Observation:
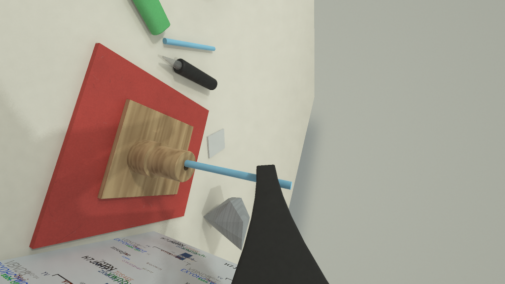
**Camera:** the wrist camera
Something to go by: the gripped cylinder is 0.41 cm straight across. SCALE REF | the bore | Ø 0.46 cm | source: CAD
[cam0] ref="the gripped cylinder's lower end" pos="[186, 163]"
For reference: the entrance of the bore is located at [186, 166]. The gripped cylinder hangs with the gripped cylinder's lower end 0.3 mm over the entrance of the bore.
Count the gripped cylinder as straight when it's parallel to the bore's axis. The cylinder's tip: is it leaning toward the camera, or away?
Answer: toward

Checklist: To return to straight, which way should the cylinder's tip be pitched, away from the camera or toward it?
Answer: The tip should be pitched 3° away from the camera.
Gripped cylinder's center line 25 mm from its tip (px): [224, 171]
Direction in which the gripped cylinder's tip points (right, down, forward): [-0.94, -0.14, 0.32]
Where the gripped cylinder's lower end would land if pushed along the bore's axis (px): [186, 163]
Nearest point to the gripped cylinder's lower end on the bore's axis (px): [186, 166]
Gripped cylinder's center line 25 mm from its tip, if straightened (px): [223, 171]
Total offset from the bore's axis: 0.0022 m
